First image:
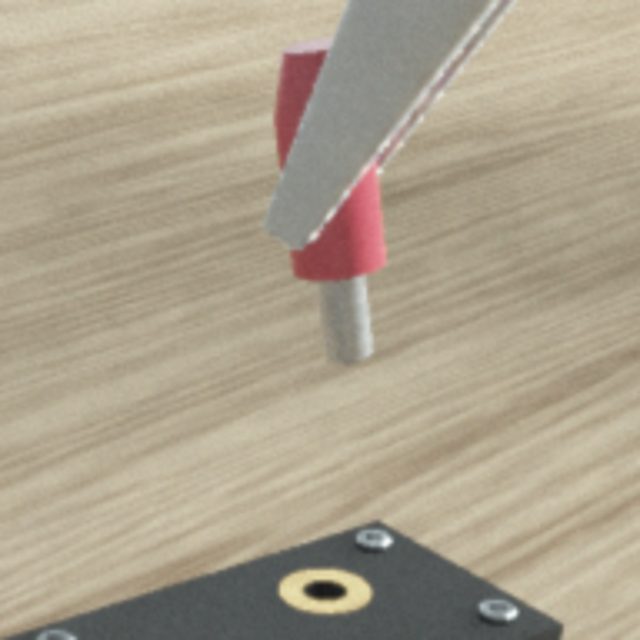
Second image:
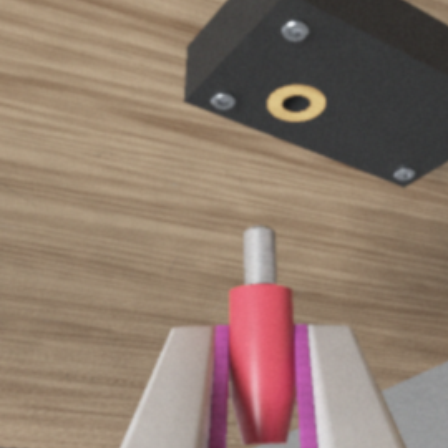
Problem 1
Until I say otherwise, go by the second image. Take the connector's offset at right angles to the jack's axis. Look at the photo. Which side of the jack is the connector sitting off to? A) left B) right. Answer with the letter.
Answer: A
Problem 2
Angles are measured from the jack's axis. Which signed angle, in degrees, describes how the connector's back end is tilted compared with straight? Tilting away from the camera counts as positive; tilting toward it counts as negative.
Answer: +9.7°
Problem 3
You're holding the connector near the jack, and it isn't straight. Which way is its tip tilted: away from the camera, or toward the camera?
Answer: toward
